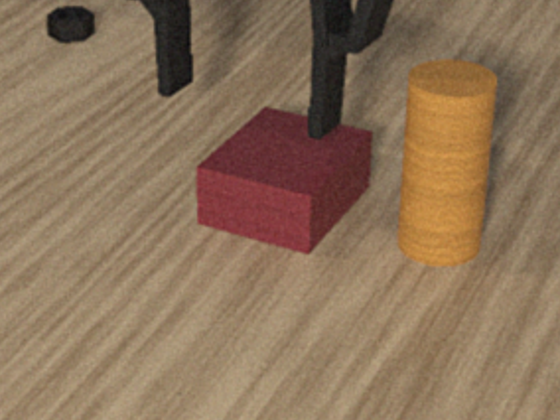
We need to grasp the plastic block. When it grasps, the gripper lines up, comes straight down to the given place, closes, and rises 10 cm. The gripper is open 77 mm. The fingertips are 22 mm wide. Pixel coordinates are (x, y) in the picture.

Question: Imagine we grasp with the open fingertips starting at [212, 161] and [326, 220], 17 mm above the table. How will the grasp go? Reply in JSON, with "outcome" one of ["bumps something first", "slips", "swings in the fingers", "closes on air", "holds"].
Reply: {"outcome": "holds"}
